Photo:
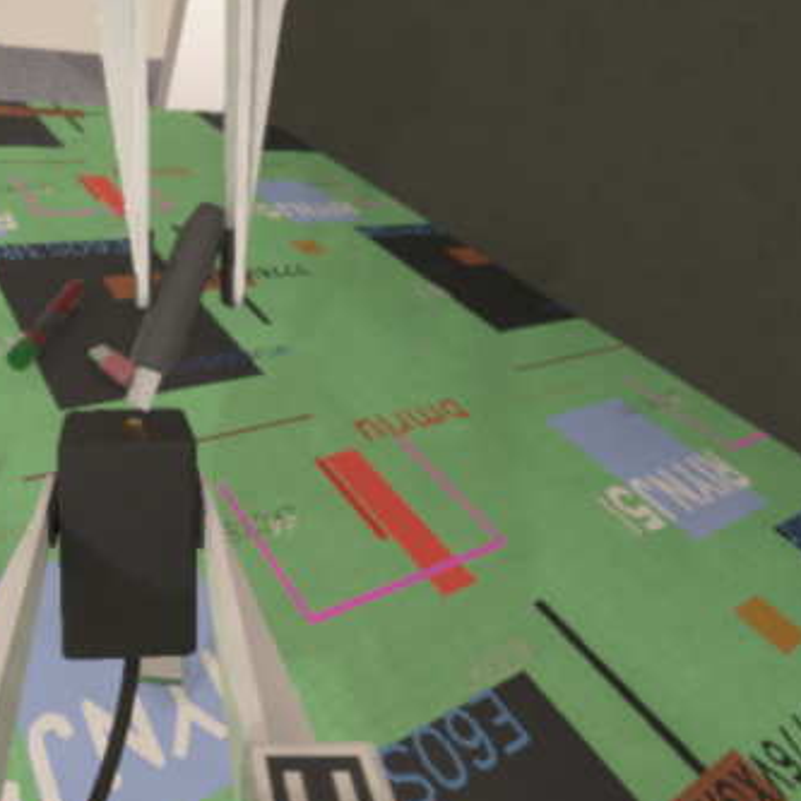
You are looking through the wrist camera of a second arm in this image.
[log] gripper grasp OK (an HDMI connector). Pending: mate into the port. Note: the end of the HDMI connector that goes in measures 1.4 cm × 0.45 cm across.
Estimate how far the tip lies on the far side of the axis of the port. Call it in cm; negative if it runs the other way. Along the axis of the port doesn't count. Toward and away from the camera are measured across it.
-0.17

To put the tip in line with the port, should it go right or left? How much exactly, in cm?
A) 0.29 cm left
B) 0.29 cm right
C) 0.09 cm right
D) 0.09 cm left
D

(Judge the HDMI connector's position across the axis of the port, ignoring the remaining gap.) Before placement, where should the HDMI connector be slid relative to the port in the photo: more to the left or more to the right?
It should be slid more to the left.

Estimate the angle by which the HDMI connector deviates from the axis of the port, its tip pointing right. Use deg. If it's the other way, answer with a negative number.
-22

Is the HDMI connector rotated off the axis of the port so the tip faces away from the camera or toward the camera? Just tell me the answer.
Toward
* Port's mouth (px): (131, 428)
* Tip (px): (135, 405)
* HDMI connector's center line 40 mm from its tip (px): (196, 246)
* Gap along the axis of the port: 0.61 cm
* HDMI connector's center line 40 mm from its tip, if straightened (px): (133, 231)
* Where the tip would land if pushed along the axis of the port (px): (135, 431)
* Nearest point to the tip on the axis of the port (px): (131, 403)
